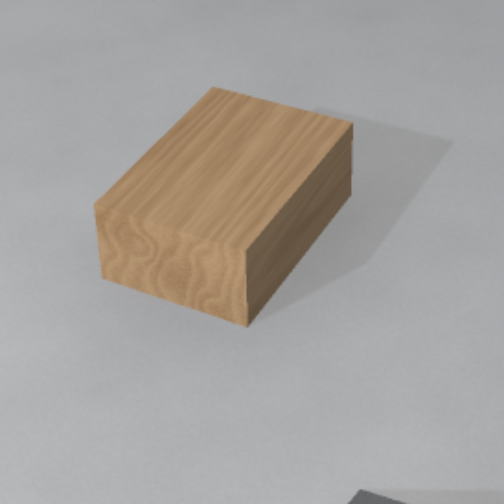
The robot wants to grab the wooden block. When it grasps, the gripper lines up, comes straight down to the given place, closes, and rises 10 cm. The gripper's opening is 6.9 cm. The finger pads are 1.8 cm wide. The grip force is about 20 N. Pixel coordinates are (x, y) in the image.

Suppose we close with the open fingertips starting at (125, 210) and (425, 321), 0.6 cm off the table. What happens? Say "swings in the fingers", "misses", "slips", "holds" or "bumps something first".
holds
